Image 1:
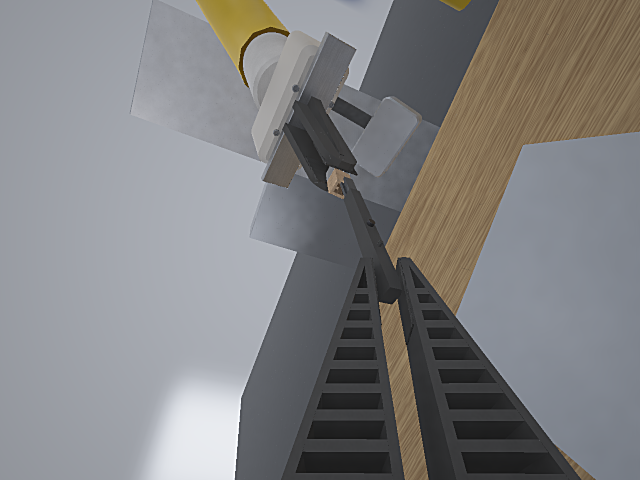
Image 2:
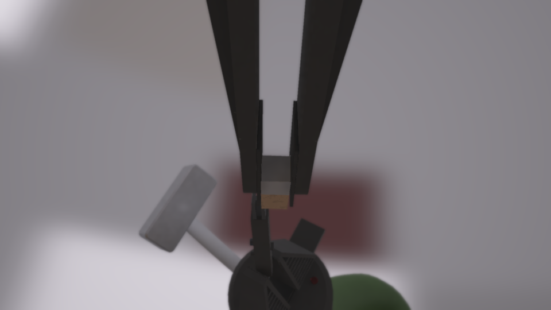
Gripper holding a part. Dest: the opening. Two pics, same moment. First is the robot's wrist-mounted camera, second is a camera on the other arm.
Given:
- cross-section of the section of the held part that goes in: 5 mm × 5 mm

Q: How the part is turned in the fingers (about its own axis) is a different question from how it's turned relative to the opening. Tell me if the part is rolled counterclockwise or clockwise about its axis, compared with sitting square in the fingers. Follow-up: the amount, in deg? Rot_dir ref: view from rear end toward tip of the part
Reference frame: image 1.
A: 27 degrees clockwise
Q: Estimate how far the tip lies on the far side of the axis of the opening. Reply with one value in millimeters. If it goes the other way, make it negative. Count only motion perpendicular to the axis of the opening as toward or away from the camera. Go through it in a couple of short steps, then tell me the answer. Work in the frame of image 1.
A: Image 1: tip at x=346, y=181, opening at x=340, y=189
Image 2: tip at x=258, y=198, opening at x=274, y=197
Let g be the gap along the axis, d the offset away from image 1's camera, and s the offset to the right in image 1
s ≈ 3.7 mm
In image 1 it looks -3.3 mm out along the axis: 0.48 g + 0.88 d - 0.02 s = -3.3
In image 2 it looks -6.0 mm across the axis (right is positive): 0.78 d - 0.63 s = -6.0
Solving: g = 1.9 mm, d = -4.7 mm
Answer: -4.7
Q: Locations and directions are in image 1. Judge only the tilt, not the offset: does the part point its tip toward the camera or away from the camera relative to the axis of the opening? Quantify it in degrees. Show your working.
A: If it were straight, the part would be seen about 28° from end-on
It's seen about 34° from end-on
Its rear end leans 34 - 28 = 6° away from the camera, so its tip points toward the camera
Answer: 6 degrees toward
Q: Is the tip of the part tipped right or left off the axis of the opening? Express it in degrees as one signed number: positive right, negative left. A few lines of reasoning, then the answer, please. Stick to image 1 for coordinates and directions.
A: Tip at x=346, y=181
50 mm back along its center line: x=371, y=245
If it were straight, that would be at x=360, y=237
The difference has a component of 9.4 px right
At about 2.47 px/mm, that's 9.4 / 2.47 = 3.8 mm
Its rear end leans asin(3.8 / 50) = 4° that way, so its tip points left
Answer: -4
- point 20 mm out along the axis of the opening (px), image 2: x=273, y=215
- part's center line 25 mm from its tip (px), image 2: x=260, y=227
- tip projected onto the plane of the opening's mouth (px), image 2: x=258, y=196
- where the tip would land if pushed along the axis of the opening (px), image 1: x=345, y=180
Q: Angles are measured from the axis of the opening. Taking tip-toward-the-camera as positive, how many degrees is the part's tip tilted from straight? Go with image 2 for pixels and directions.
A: -8 degrees
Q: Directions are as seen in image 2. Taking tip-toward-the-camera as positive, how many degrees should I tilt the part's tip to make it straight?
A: 8 degrees
